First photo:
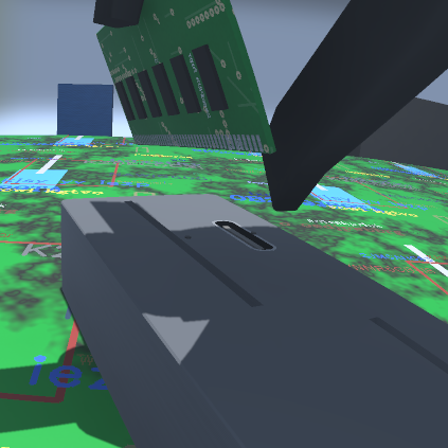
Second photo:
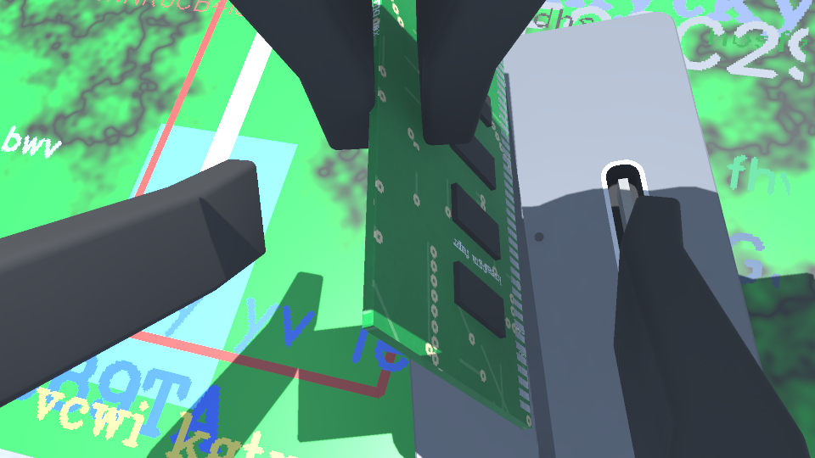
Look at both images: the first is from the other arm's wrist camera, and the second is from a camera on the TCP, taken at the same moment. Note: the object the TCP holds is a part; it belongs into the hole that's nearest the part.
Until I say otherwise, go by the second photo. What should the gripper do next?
Tilt the part's top 19.8 degrees right and 8.7 degrees towards the camera, pivoting on its lower end. Move the part 0.17 cm away from the camera. Then push it straight in.
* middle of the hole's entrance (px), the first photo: (174, 238)
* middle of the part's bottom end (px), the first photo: (184, 146)
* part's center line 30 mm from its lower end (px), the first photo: (151, 48)
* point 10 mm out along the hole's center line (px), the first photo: (177, 207)
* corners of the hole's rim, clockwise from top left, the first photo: (124, 201), (132, 201), (261, 303), (249, 305)
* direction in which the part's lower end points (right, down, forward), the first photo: [0.33, 0.88, 0.34]
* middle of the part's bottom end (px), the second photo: (509, 187)
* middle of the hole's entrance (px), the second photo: (518, 240)
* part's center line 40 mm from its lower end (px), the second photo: (395, 61)
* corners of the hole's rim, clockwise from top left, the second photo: (489, 68), (502, 66), (555, 454), (538, 456)
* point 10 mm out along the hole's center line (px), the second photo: (515, 221)
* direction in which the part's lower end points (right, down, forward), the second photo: [0.53, 0.45, 0.72]
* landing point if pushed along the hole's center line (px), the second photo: (520, 246)
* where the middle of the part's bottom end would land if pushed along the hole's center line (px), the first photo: (177, 240)

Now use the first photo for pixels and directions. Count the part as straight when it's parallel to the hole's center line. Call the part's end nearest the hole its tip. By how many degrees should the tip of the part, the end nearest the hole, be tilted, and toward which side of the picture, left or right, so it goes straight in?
21.5° to the left

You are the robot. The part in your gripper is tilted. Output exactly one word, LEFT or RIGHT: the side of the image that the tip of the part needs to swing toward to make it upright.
LEFT
